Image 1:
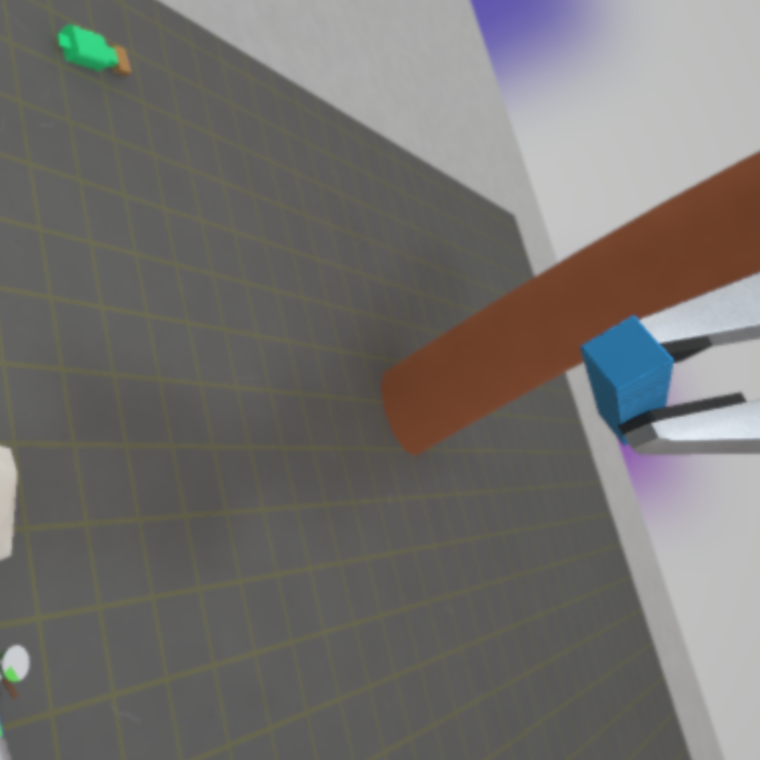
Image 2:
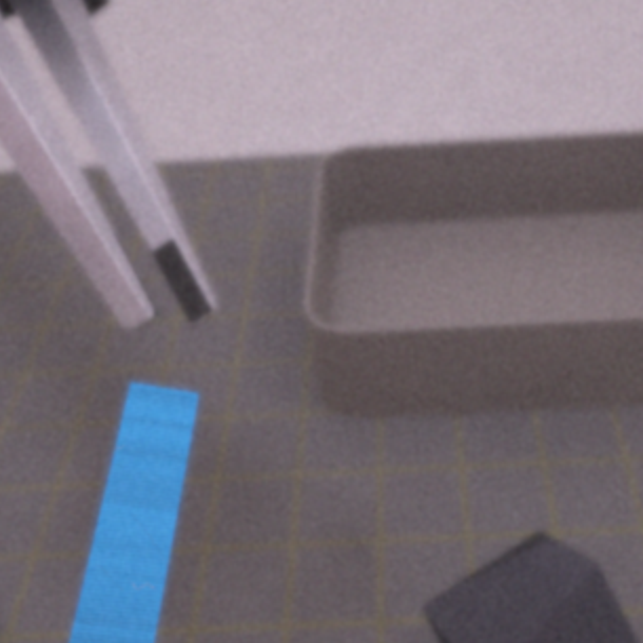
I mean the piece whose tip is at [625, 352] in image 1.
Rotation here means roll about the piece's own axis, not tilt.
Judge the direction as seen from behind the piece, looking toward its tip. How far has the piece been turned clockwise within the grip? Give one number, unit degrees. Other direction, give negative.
10

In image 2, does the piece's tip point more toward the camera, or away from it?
Away

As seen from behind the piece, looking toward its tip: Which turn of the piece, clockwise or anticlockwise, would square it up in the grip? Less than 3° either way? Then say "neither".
Anticlockwise

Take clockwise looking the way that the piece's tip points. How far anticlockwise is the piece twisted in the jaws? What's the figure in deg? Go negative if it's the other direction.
-10

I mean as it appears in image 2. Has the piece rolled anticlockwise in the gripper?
No
